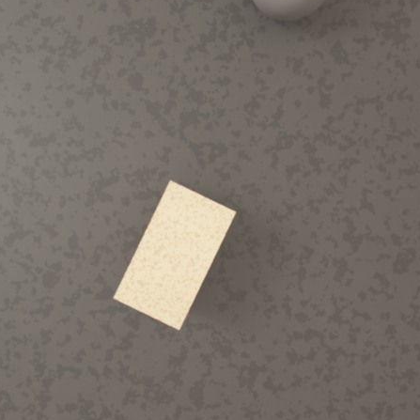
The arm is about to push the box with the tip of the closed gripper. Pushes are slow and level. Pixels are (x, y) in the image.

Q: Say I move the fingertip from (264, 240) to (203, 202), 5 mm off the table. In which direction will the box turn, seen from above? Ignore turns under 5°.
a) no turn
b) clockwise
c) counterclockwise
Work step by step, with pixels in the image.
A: In the image, it goes mostly left.
The center of mass is at (176, 251).
The push's line passes above the center of mass.
Pushing left, above the center of mass, turns it counterclockwise.
Answer: c
